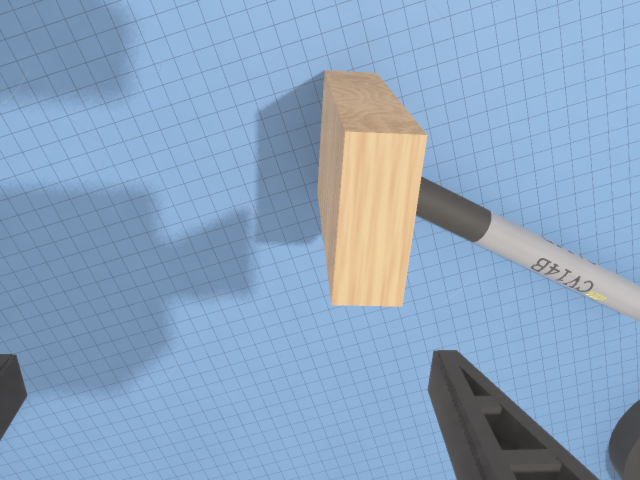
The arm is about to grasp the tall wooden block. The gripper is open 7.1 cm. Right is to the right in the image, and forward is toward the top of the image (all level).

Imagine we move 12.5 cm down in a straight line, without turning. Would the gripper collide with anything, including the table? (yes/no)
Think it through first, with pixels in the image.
Path of the gripper's tip: (230, 372) to (261, 153)
Height above the table: 15.1 cm to 2.6 cm
After 6.1 cm, a finger hits the tall wooden block at (383, 212).
Answer: yes
